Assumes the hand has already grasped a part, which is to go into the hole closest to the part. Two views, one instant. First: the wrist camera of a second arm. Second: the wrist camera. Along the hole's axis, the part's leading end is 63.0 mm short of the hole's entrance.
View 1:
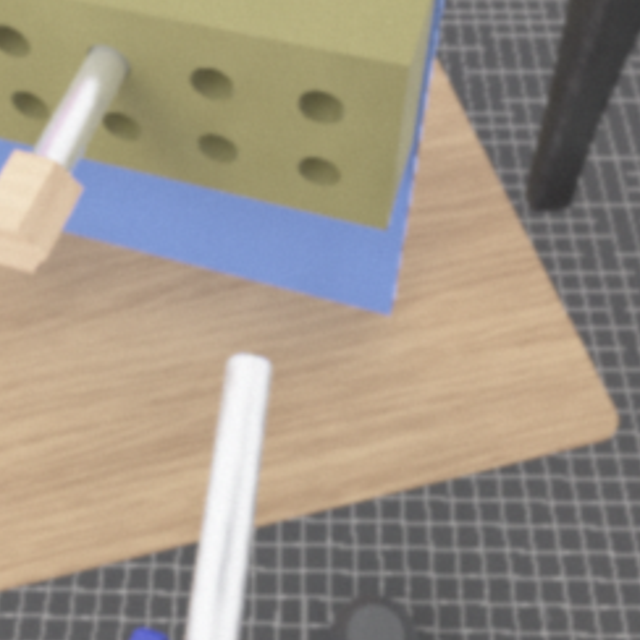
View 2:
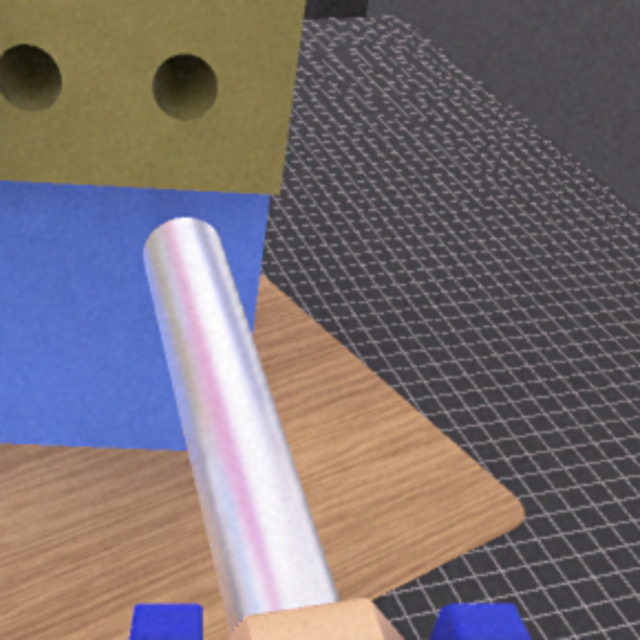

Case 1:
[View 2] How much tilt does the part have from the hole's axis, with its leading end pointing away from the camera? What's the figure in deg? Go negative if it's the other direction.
-4
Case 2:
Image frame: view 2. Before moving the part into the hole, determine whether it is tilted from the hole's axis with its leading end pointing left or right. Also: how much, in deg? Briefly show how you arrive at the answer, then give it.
Leading end at [181, 249]
50 mm back along its center line: [258, 522]
If it were straight, that would be at [175, 505]
The difference has a component of 85.1 px right
At about 9.59 px/mm, that's 85.1 / 9.59 = 8.9 mm
Its tail end leans asin(8.9 / 50) = 10° that way, so its leading end points left
So: 10° left
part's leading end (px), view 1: [250, 362]
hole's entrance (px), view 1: [319, 171]
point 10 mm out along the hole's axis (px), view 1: [309, 199]
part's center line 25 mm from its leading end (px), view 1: [236, 463]
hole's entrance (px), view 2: [185, 88]
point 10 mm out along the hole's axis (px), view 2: [184, 109]
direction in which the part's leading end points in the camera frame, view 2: [-0.18, -0.75, 0.63]
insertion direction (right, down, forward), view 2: [0.00, -0.72, 0.70]
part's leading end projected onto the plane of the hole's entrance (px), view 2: [185, 75]
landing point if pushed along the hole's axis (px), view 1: [319, 166]
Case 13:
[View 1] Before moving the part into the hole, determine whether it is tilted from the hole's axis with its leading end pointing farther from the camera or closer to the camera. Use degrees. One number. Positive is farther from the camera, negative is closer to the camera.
-2
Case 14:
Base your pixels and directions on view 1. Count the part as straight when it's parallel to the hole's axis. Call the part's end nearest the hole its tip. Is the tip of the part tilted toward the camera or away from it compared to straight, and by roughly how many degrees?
Toward the camera, 2°
